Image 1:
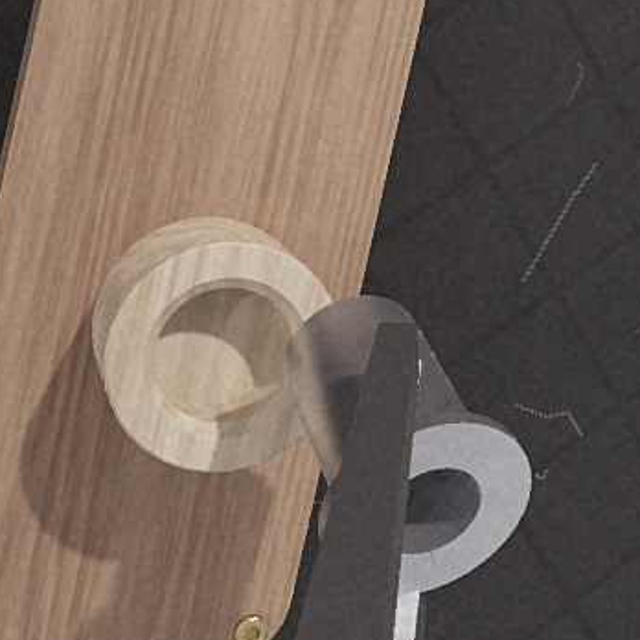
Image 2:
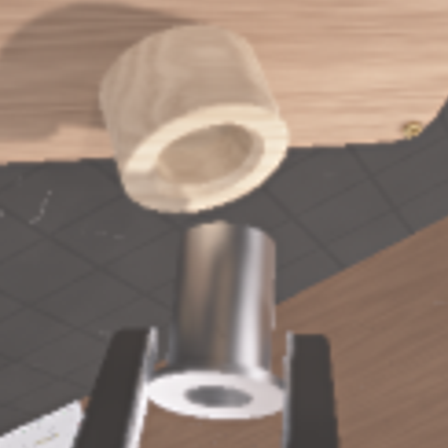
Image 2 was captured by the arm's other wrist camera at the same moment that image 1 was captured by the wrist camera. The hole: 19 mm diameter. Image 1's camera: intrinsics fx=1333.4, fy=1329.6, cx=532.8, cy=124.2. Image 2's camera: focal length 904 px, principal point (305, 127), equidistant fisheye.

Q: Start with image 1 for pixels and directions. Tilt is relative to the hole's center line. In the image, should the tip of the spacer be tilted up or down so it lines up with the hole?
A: down
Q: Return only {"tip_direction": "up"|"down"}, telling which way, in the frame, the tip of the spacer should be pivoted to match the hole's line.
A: {"tip_direction": "down"}
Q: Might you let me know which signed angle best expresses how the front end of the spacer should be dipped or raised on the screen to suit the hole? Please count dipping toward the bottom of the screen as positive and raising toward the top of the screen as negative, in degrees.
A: +21°
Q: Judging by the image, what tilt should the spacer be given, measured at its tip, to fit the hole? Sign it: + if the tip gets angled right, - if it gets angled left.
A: 3°
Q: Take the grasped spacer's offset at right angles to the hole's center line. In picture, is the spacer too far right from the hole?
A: Yes
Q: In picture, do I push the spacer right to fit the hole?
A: No
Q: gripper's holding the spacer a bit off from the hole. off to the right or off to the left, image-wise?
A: to the right
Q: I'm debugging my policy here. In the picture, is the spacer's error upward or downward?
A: Upward
